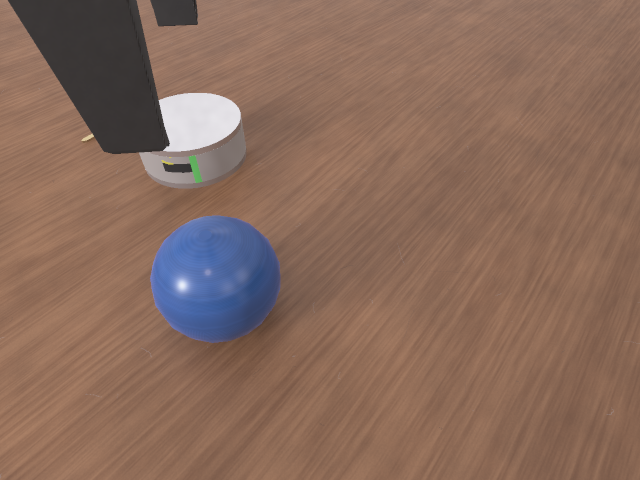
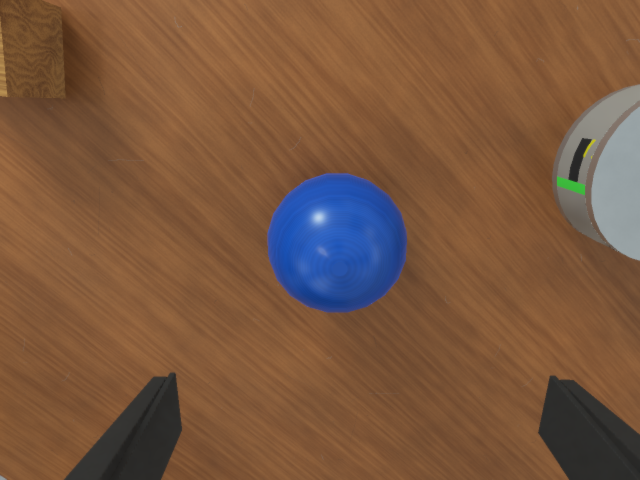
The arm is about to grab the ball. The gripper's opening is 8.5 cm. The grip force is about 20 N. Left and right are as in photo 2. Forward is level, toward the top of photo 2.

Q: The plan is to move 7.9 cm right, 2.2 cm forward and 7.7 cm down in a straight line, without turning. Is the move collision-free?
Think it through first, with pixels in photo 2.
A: Path of the gripper's tip: [361, 402] to [546, 223]
Height above the table: 14.7 cm to 7.0 cm
Nothing is in the way.
Answer: Yes.
